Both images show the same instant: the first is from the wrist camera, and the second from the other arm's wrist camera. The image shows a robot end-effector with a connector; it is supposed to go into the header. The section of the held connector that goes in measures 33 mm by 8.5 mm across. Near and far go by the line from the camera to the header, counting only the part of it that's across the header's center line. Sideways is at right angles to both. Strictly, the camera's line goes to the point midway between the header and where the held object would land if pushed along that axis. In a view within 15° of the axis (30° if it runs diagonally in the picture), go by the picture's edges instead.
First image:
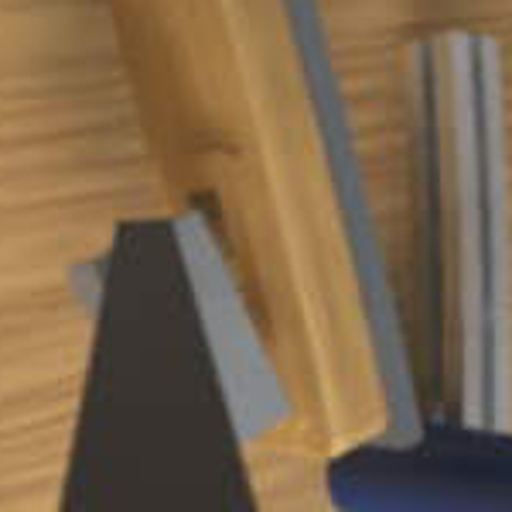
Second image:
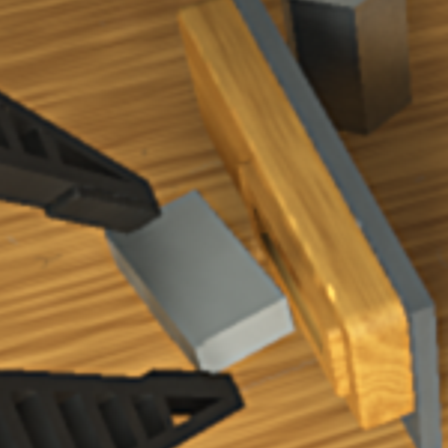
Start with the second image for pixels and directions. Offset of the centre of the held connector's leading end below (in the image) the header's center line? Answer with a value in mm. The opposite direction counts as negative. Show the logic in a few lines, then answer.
Leading end at [245, 258], header at [288, 281]
Gap along the axis ≈ 7.2 mm
Pushed straight in, it lands at [282, 244]
Its miss has a component of 36.2 px up in the image
Scale that way ≈ 5.59 px/mm
Offset = 36.2 / 5.59 = 6.5 mm
So: -6.5
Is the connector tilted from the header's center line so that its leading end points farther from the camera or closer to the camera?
farther
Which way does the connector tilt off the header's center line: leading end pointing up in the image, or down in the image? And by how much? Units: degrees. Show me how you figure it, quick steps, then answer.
Leading end at [245, 258]
10 mm back along its center line: [197, 283]
If it were straight, that would be at [193, 277]
The difference has a component of 7.2 px down in the image
At about 5.79 px/mm, that's 7.2 / 5.79 = 1.2 mm
Its tail end leans asin(1.2 / 10) = 7° that way, so its leading end points up in the image
So: up, 7°
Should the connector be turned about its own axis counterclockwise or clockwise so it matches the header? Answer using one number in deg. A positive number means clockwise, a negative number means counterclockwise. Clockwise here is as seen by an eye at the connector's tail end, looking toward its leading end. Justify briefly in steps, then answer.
Across its leading end, its midline runs from [201, 206] to [291, 313]
Matched to the header, that would run from [200, 200] to [292, 318]
So it's rolled about 5° counterclockwise
So: 5
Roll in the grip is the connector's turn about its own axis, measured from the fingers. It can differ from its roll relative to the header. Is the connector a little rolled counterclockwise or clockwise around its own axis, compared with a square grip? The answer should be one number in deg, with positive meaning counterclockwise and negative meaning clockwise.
27
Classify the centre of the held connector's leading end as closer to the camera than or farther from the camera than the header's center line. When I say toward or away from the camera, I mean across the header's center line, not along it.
closer
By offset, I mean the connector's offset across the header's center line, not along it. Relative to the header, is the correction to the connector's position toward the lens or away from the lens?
Away from the lens
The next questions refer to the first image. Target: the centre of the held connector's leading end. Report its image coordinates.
[232, 313]
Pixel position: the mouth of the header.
[227, 293]
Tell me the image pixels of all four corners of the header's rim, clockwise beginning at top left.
[184, 192], [216, 188], [269, 395], [235, 391]
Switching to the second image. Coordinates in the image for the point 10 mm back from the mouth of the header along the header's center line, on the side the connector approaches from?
[238, 299]
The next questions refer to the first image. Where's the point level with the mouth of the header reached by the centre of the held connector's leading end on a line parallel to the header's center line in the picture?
[269, 297]
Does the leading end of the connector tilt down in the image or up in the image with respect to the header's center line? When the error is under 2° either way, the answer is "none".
up
